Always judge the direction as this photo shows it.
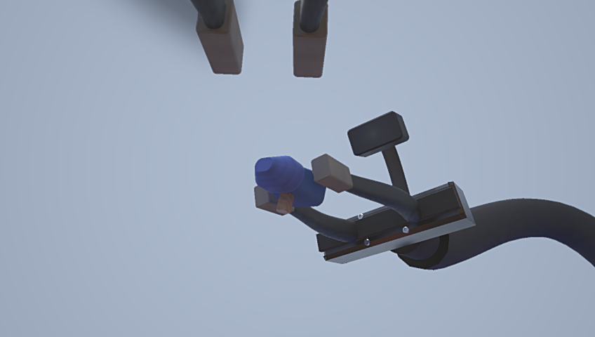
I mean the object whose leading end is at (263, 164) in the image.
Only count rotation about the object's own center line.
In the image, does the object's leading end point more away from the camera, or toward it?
toward

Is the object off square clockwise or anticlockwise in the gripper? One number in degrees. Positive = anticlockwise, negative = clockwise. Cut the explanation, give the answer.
-19
